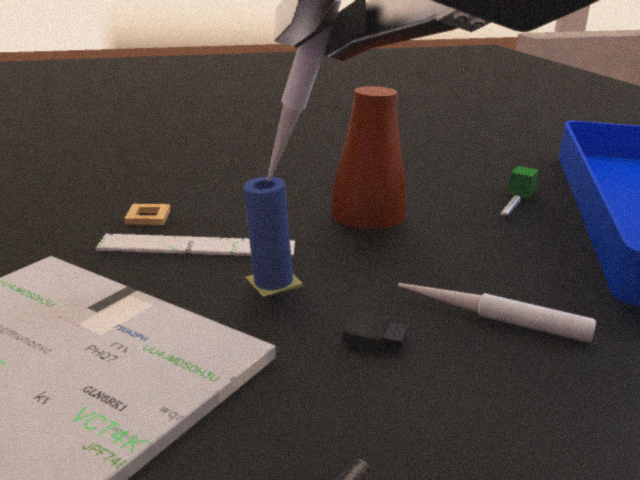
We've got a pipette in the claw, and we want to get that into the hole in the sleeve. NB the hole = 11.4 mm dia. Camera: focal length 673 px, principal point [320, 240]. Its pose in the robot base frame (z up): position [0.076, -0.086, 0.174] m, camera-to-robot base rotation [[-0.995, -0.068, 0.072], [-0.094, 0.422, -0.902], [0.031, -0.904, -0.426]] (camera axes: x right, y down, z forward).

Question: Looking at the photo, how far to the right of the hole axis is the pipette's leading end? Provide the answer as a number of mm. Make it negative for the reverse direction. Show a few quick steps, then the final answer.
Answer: Leading end at [268, 179], hole at [264, 184]
Gap along the axis ≈ 3.0 mm
Pushed straight in, it lands at [269, 185]
Its miss has a component of 4.9 px to the right
Scale that way ≈ 2.03 px/mm
Offset = 4.9 / 2.03 = 2.4 mm
Answer: 2.4
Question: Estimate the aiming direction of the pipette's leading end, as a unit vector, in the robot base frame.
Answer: [0.30, -0.19, -0.94]
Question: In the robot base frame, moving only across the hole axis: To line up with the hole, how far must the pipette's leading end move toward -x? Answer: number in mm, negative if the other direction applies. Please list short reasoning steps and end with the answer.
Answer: Move to the right ≈ -2.4 mm, along [-0.98, -0.20, 0.09]
Move further from the camera ≈ 1.5 mm, along [0.20, -0.98, 0.04]
x: -2.4 × -0.98 + 1.5 × 0.2 = 2.7 mm
Answer: -2.7
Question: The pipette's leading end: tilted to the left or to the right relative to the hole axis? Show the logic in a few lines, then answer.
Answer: Leading end at [268, 179]
50 mm back along its center line: [297, 90]
If it were straight, that would be at [258, 78]
The difference has a component of 37.2 px to the right
At about 2.22 px/mm, that's 37.2 / 2.22 = 16.8 mm
Its tail end leans asin(16.8 / 50) = 20° that way, so its leading end points to the left
Answer: left
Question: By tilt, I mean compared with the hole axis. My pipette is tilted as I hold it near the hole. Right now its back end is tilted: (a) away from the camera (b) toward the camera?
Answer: b
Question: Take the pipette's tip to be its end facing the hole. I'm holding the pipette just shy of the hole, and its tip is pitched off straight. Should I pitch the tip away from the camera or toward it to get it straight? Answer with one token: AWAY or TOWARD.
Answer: TOWARD
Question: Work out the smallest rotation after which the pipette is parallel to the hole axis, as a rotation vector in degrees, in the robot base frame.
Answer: [8, 22, -2]
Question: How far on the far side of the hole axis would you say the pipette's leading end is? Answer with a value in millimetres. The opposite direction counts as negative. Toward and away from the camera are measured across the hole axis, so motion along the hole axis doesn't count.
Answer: -1.5
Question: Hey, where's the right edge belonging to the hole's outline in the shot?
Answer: [275, 183]
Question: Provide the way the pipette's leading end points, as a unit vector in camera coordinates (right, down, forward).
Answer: [-0.31, 0.75, 0.59]
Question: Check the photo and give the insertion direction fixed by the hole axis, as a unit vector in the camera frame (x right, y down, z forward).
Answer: [0.05, 0.88, 0.47]
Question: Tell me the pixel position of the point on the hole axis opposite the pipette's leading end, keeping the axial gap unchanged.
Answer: [263, 179]
